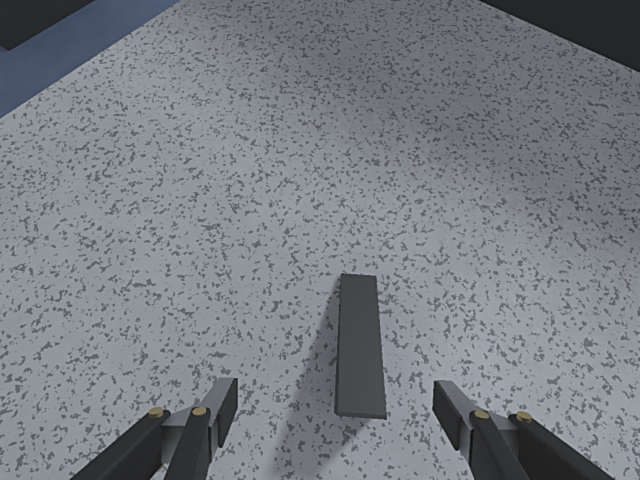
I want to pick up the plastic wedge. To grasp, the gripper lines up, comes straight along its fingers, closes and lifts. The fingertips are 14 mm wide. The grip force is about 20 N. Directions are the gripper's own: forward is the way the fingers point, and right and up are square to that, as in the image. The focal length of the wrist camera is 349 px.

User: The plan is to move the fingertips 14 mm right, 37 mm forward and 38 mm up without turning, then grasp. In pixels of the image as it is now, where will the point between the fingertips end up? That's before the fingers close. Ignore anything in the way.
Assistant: (358, 288)

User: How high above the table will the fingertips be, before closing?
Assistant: 36 mm

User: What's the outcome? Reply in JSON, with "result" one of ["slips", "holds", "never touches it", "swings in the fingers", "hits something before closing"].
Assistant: {"result": "never touches it"}

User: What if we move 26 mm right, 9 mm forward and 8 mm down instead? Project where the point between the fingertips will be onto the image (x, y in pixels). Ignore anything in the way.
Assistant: (389, 401)

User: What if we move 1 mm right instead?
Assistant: (338, 393)

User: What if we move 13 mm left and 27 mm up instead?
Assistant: (307, 334)

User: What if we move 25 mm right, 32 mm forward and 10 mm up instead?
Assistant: (379, 343)

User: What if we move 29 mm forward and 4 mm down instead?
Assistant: (332, 371)
